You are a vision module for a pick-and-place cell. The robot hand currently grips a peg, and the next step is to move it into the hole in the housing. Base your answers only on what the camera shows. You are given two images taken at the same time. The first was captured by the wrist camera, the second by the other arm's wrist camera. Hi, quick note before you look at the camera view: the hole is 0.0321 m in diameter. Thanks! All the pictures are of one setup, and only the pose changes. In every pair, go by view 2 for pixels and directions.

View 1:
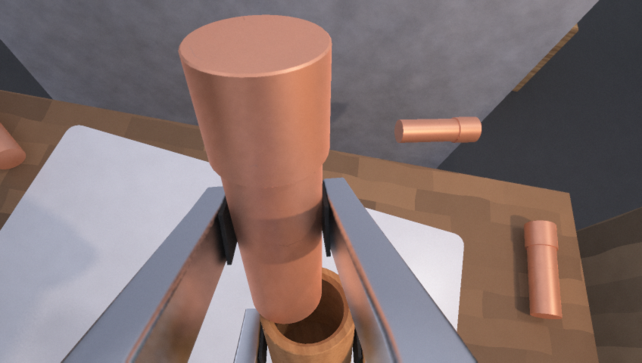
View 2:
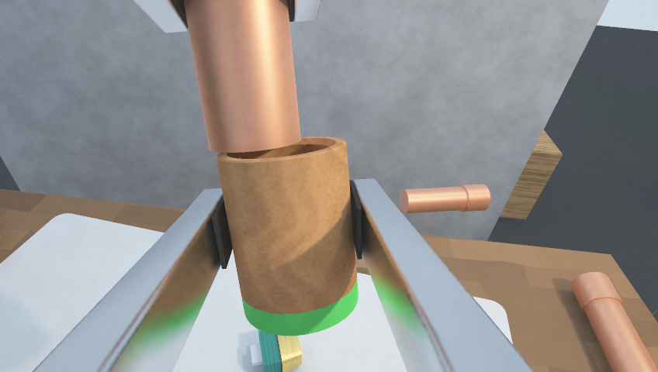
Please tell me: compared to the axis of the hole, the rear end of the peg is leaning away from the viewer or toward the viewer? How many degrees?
1° toward
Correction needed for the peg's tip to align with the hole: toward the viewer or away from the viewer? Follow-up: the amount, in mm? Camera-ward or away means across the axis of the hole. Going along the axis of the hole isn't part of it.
8 mm toward
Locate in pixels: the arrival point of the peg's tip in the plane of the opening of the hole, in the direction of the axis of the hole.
[256, 146]

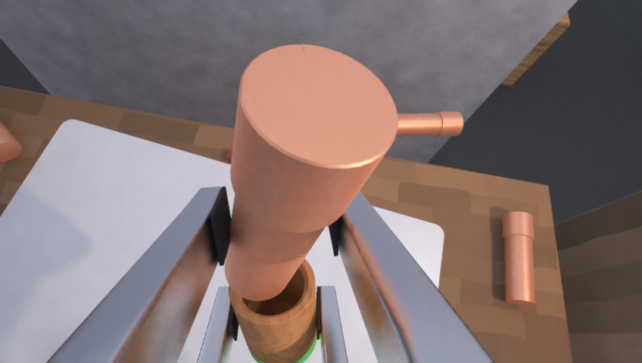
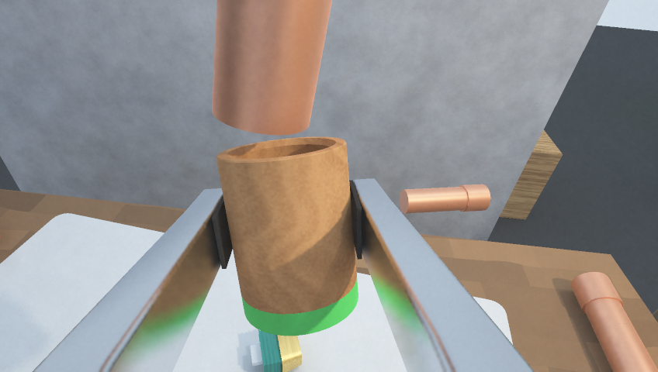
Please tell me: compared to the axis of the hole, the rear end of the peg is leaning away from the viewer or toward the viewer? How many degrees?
16° toward
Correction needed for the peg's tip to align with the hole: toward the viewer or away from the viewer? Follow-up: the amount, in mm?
3 mm toward
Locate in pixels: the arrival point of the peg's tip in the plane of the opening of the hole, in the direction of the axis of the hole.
[266, 147]

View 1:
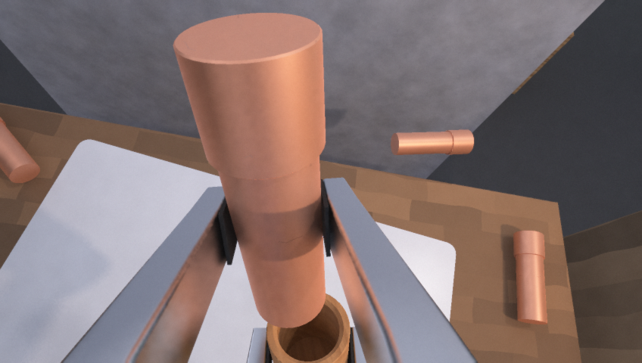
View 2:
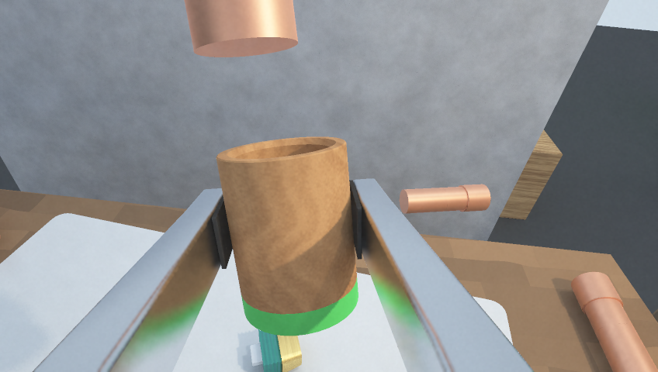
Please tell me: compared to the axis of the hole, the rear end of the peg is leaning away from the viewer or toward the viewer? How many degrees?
3° away
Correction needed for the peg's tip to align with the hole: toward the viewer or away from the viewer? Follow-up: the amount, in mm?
1 mm toward
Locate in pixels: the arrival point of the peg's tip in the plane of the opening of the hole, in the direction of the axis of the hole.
[262, 148]

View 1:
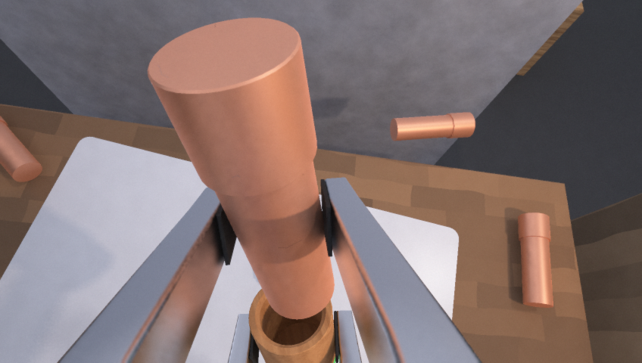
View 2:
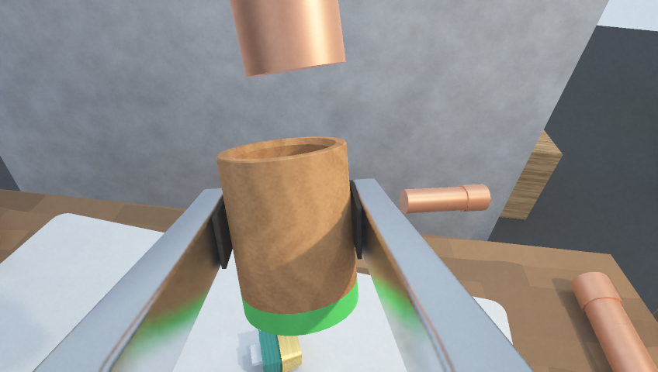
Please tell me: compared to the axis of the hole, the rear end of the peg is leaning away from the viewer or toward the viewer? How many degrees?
1° toward
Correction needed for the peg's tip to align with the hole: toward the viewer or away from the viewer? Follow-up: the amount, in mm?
0 mm
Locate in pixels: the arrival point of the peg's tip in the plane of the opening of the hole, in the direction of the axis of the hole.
[304, 144]
